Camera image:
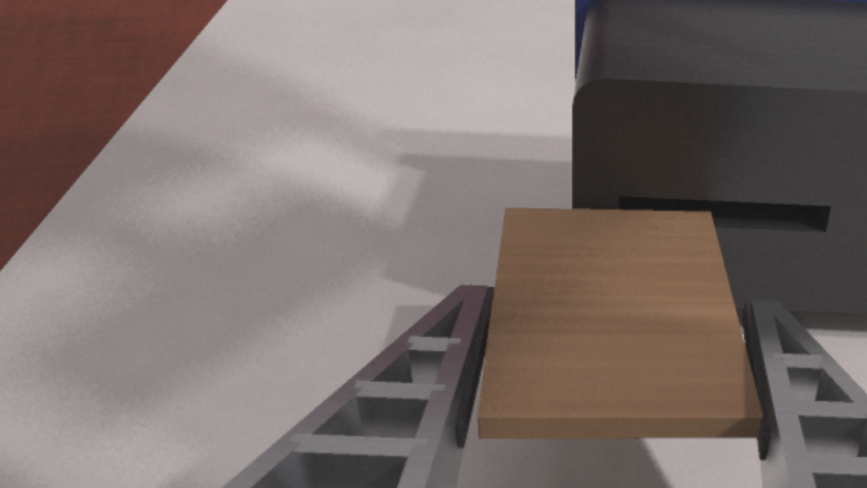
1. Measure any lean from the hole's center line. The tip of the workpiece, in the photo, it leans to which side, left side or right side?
left
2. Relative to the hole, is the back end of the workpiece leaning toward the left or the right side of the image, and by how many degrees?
Toward the right side, 4 degrees
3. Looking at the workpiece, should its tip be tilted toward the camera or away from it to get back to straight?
toward
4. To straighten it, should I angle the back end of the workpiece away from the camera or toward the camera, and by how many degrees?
Away from the camera, 3 degrees
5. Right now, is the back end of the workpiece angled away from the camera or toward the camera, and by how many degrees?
Toward the camera, 3 degrees
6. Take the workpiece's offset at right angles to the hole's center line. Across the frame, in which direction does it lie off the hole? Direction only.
left
